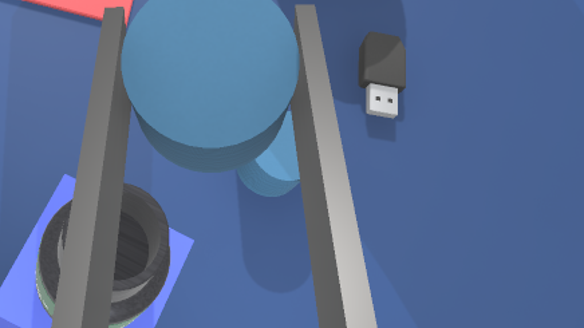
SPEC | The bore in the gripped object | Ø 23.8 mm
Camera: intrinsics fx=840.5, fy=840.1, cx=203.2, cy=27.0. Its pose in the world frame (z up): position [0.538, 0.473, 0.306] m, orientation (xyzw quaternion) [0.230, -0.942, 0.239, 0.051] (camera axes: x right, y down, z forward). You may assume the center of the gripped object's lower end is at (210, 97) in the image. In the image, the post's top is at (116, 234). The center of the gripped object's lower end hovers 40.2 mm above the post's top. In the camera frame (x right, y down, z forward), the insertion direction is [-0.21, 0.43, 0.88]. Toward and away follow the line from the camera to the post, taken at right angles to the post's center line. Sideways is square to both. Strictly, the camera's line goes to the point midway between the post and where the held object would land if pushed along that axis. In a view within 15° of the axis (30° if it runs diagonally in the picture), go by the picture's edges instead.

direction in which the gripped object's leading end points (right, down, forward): [0.01, 0.32, 0.95]
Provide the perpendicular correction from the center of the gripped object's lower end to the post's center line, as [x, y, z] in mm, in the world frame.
[3.5, 19.4, 0.0]
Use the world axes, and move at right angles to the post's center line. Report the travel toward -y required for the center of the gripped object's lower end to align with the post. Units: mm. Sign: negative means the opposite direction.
-19.4
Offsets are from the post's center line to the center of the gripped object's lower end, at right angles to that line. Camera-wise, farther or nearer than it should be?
Farther
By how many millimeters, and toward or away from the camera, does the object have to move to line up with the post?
19.6 mm toward the camera.
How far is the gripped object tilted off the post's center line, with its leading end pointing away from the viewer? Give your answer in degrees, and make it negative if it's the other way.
+12
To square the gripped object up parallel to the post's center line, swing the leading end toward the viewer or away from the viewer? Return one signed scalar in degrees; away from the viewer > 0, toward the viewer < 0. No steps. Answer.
-12
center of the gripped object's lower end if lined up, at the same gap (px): (144, 183)
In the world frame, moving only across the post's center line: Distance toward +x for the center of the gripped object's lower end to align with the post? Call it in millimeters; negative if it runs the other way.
+3.5
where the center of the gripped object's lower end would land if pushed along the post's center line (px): (171, 162)
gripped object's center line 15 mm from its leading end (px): (210, 74)
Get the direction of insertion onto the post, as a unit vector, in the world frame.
[0.00, 0.00, -1.00]
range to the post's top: 18.1 cm
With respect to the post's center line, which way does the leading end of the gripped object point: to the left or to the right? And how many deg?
8 degrees right
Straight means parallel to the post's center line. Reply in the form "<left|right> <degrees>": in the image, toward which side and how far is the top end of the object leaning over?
left 8
